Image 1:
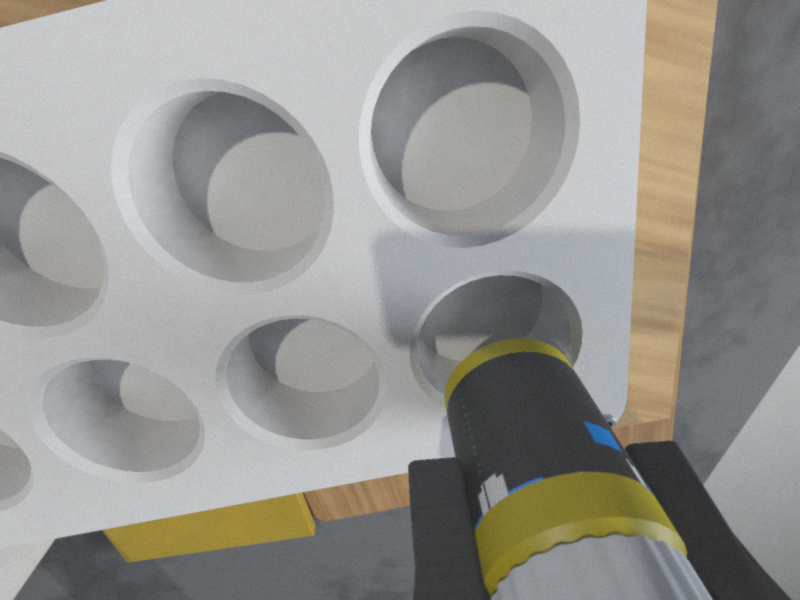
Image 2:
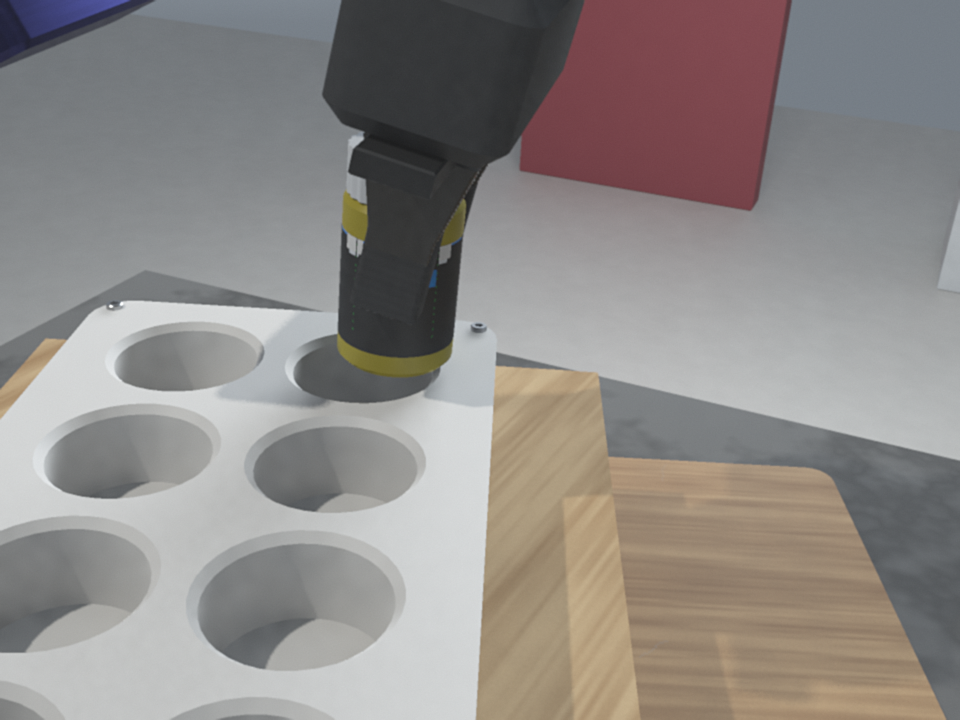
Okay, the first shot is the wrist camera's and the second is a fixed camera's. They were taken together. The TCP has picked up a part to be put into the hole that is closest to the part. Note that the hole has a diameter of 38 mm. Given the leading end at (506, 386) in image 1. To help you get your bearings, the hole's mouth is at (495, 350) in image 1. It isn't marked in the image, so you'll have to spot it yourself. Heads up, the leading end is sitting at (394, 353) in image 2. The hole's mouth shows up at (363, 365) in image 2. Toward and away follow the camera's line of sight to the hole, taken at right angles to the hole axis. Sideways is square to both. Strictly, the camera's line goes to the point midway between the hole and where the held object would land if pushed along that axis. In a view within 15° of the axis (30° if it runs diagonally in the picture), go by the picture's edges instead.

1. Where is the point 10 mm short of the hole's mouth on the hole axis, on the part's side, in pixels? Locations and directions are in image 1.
(507, 375)

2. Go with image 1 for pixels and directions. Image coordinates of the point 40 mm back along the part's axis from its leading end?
(572, 553)

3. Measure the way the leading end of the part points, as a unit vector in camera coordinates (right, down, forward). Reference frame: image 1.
[-0.05, -0.50, 0.87]

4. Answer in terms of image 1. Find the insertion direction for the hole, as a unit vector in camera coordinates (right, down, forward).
[-0.05, -0.46, 0.89]

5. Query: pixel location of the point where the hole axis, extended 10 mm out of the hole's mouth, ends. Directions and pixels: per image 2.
(363, 332)

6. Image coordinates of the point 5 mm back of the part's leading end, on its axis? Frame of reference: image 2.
(395, 336)

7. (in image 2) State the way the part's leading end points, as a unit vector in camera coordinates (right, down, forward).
[-0.09, 0.88, 0.46]

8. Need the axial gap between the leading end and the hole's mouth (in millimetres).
3.8 mm

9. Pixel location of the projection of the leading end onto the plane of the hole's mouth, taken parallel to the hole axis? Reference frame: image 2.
(394, 365)

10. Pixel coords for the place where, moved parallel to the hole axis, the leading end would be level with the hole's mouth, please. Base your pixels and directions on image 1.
(502, 376)

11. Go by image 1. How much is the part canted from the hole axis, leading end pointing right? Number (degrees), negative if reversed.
1

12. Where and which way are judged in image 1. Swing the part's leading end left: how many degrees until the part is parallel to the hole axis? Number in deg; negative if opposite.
1

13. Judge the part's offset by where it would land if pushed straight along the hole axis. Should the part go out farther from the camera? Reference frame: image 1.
No

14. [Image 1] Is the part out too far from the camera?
Yes

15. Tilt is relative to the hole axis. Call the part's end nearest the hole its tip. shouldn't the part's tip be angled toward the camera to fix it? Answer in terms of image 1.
no

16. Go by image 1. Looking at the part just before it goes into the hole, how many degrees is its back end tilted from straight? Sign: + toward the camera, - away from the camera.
-2°
